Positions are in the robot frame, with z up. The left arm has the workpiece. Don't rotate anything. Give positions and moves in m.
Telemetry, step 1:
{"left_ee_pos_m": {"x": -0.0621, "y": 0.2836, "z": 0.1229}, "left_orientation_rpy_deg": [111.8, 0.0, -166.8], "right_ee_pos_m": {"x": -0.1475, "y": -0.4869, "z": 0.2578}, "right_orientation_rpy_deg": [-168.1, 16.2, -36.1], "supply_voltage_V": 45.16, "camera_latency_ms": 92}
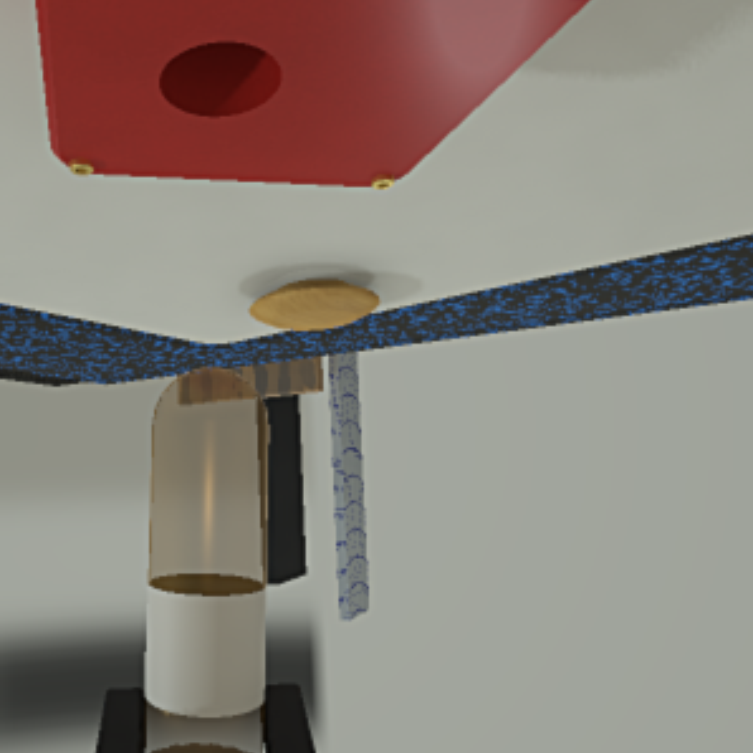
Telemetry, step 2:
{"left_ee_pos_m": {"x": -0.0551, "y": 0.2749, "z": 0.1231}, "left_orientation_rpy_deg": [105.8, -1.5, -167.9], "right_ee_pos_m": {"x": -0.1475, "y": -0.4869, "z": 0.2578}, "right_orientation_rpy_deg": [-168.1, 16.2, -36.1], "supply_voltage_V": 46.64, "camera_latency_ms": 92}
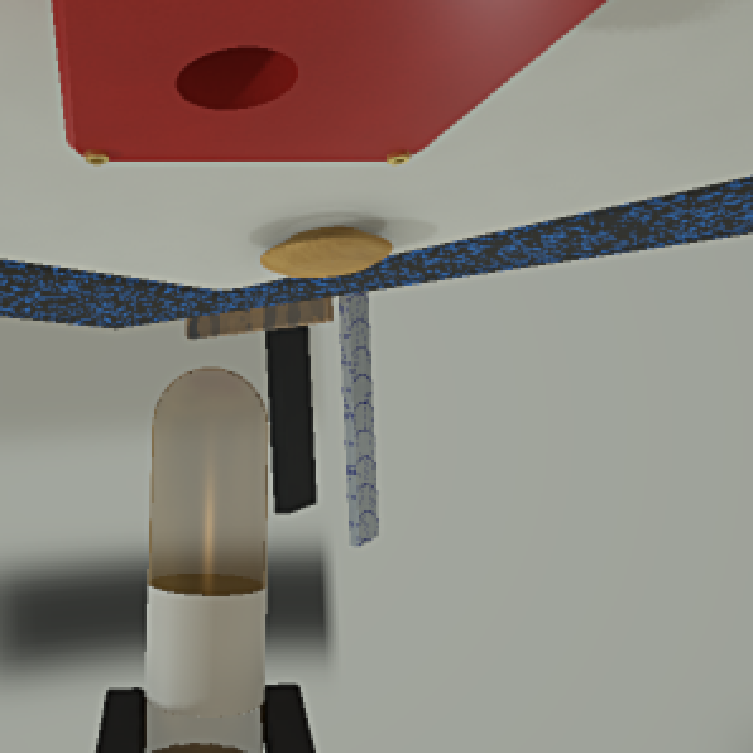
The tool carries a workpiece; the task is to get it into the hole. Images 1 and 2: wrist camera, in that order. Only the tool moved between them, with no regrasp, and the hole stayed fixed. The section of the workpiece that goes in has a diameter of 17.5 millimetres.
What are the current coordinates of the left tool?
{"x": -0.0551, "y": 0.2749, "z": 0.1231}
